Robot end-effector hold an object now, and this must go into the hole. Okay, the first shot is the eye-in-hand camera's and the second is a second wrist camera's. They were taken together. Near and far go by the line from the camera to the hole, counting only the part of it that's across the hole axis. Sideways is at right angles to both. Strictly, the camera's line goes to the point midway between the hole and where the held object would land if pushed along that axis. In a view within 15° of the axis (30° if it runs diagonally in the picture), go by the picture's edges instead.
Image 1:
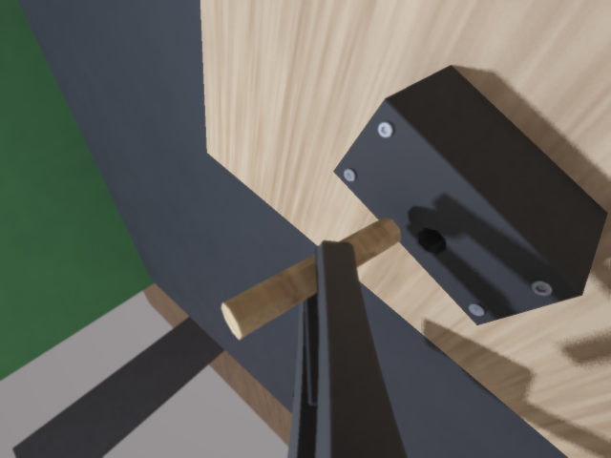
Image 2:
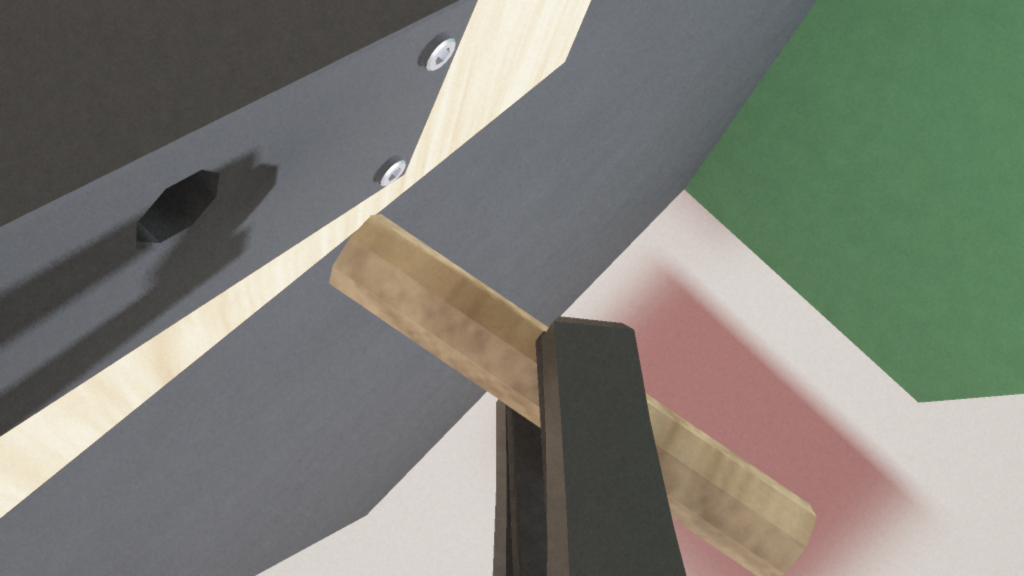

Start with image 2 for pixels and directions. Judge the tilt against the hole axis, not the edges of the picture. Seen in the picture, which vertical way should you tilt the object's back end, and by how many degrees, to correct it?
Down, 10°
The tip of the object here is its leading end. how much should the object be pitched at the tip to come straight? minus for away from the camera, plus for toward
-3°
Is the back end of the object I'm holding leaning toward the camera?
No.
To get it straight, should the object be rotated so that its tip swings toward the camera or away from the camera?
Away from the camera
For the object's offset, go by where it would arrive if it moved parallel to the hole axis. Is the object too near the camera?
No
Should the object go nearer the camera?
Yes
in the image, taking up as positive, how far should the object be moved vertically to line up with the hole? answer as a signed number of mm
-8.6 mm
